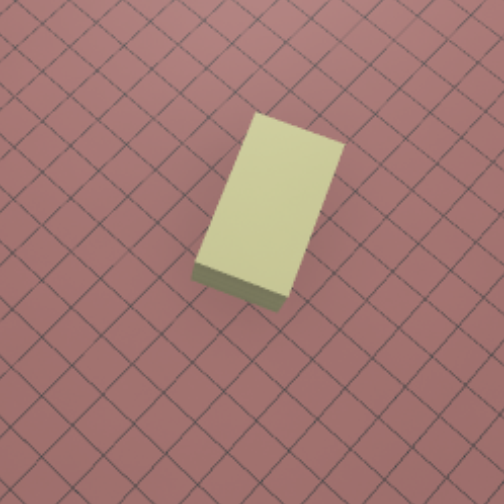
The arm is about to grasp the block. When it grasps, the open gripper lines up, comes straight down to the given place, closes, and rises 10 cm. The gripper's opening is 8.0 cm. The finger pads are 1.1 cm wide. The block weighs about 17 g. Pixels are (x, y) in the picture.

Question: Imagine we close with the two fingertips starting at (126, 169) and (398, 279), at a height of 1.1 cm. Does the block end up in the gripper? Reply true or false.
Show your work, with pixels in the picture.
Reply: Way in: clear.
The fingers overlap it by 0.4 cm from their tips.
Width at the pads: 2.5 cm
Once gripped, the pads press on it head-on.
Weight: about 17 g
Center of mass: (266, 213), 0.5 cm horizontally from the middle of where it's gripped
The pads can hold that.
Answer: true
